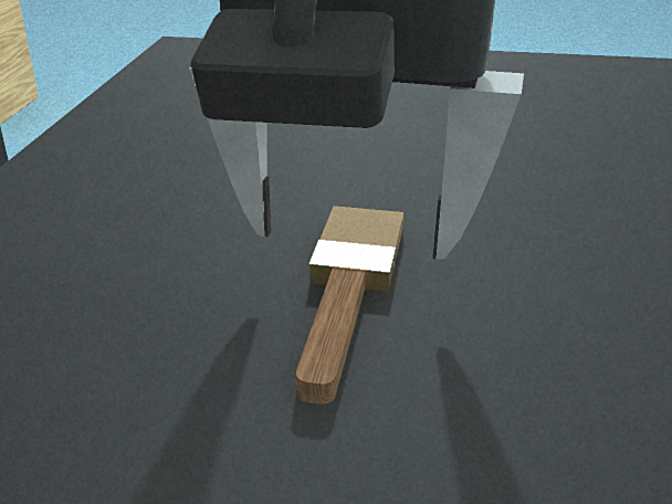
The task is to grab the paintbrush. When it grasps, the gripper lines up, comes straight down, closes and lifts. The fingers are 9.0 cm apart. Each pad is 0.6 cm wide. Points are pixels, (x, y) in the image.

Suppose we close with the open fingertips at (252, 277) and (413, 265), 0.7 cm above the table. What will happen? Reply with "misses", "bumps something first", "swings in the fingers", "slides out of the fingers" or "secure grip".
secure grip
